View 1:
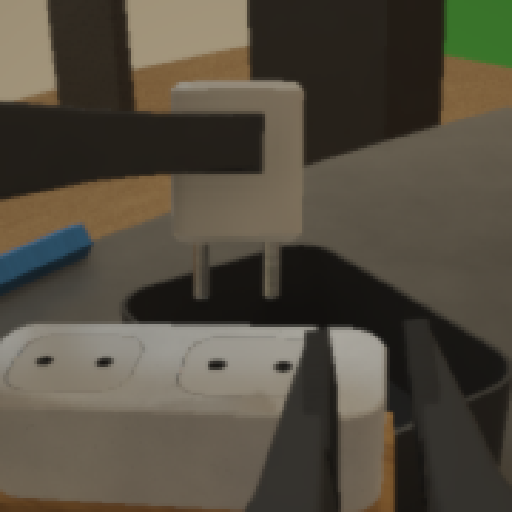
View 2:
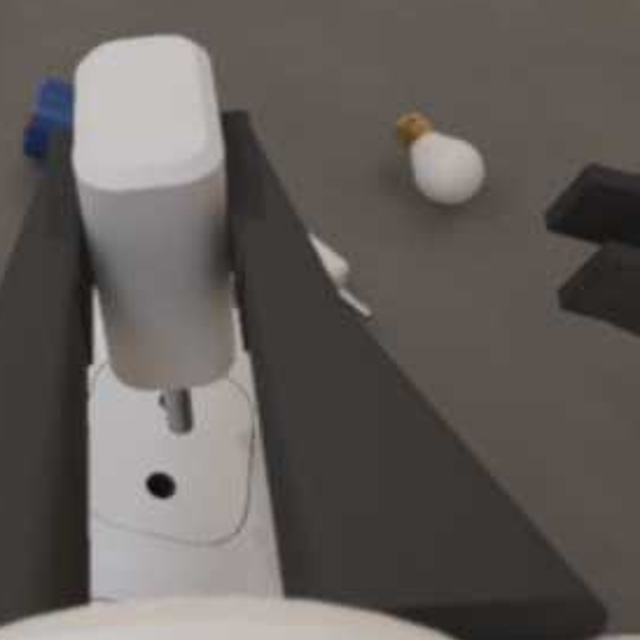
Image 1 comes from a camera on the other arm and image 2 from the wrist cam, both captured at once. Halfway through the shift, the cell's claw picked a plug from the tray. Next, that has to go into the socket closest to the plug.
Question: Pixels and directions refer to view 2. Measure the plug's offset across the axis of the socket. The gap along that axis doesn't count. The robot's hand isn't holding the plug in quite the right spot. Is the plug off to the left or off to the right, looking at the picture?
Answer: It's off to the left.
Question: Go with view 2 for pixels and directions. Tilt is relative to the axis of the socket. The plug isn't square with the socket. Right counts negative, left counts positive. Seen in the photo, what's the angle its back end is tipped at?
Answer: 16°
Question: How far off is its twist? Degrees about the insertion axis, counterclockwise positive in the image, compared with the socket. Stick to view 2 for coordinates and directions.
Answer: +10
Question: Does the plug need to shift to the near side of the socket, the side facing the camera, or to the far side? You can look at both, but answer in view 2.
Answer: far
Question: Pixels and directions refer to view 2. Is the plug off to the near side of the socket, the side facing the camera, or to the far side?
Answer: near
